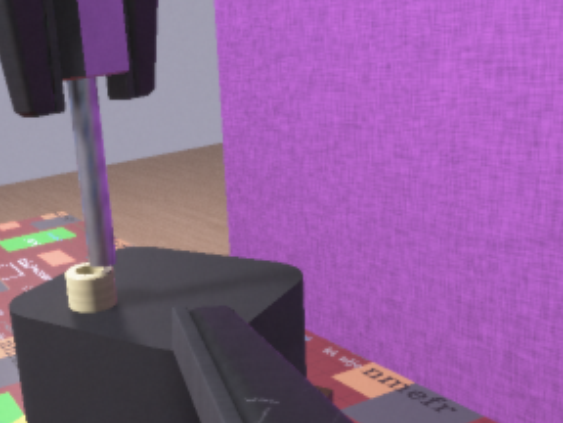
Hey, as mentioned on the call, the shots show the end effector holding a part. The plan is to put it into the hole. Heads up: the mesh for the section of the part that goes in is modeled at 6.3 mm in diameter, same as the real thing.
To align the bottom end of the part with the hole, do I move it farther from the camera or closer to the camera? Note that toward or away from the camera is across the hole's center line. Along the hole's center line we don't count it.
farther
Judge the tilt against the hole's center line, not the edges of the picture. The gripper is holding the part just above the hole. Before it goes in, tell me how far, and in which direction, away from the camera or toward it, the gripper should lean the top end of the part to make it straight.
2.4 degrees, toward the camera
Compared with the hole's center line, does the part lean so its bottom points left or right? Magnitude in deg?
0.2° right
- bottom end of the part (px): (102, 263)
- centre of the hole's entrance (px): (89, 269)
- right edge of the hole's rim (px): (103, 268)
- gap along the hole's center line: 0.19 cm
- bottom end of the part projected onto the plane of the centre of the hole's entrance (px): (103, 271)
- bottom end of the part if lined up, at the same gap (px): (88, 261)
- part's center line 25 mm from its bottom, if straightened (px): (90, 153)
